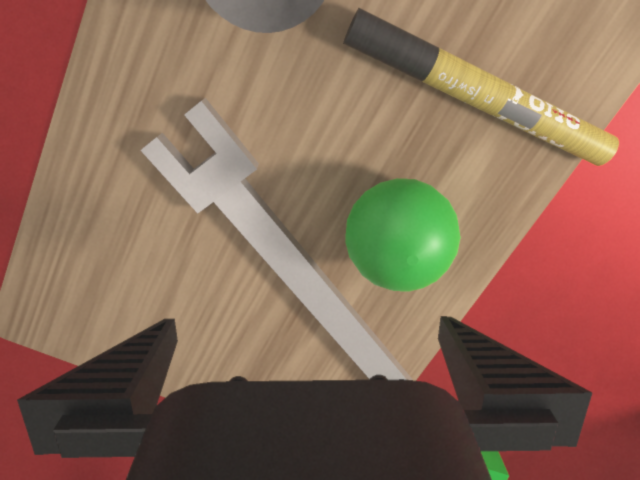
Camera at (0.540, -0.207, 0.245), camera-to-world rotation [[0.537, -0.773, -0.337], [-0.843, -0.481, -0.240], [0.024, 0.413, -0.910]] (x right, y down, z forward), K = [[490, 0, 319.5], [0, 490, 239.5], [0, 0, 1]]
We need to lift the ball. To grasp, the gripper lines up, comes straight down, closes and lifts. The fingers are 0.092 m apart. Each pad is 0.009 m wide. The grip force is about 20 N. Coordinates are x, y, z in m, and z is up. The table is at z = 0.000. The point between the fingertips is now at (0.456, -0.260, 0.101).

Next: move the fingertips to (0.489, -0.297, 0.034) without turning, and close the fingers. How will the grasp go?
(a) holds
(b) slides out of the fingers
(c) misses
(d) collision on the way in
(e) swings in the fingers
a

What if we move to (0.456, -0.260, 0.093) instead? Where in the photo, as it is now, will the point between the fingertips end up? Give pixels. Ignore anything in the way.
(308, 316)

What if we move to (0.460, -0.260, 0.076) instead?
(314, 283)
